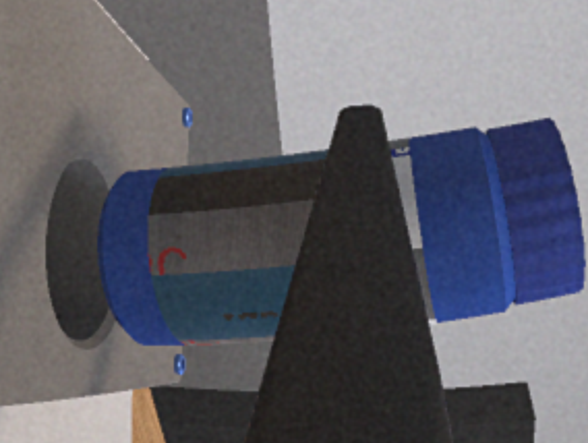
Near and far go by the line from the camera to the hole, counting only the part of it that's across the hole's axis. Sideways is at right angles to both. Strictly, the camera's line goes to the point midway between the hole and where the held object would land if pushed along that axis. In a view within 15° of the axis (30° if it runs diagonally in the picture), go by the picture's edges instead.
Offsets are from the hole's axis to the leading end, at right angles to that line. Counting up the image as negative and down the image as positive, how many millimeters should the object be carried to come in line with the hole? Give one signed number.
-1.1 mm
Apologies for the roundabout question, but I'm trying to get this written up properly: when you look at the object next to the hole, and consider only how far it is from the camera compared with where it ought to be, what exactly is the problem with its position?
It's too close to the camera
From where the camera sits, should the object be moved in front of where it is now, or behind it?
behind
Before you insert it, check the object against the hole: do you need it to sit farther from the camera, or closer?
Farther
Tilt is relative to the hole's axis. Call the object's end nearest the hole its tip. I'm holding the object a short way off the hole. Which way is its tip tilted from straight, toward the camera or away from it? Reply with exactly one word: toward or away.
away
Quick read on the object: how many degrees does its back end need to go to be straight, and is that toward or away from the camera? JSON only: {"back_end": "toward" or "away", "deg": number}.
{"back_end": "away", "deg": 3}
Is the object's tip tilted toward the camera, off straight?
No.
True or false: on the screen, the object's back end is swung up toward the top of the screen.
True
